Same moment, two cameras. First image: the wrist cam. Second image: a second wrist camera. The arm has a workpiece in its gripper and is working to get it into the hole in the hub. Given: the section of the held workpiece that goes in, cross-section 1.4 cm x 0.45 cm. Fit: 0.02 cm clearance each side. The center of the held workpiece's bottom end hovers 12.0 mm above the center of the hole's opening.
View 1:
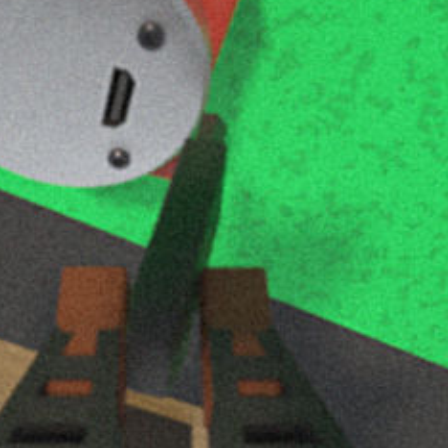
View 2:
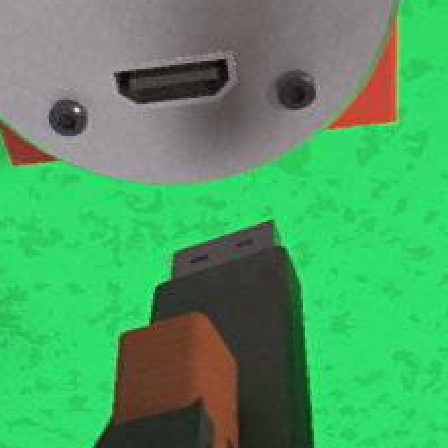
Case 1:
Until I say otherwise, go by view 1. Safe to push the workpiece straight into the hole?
No. Tilt the workpiece's back end 10° right, pivoting on its tip. Twist it 14° clockwise, as seen from its back end. Shift the workpiece 18 mm left and 2 mm to the far side. Then push it straight in.
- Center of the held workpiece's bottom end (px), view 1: x=213, y=145
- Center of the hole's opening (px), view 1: x=118, y=100
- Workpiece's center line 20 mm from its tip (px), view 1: x=190, y=224
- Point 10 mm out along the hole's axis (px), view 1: x=112, y=134
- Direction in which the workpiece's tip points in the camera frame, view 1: [0.24, -0.73, 0.65]
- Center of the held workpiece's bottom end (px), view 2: x=229, y=248
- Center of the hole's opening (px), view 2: x=173, y=82
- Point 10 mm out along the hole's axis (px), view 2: x=169, y=127
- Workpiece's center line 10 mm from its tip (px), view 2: x=227, y=290
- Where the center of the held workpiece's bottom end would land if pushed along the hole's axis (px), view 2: x=229, y=192
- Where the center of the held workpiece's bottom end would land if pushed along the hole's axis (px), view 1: x=215, y=103
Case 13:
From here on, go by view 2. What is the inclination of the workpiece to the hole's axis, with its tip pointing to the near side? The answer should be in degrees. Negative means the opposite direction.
-10
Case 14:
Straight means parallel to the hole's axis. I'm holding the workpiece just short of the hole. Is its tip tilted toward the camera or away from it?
Away from the camera.
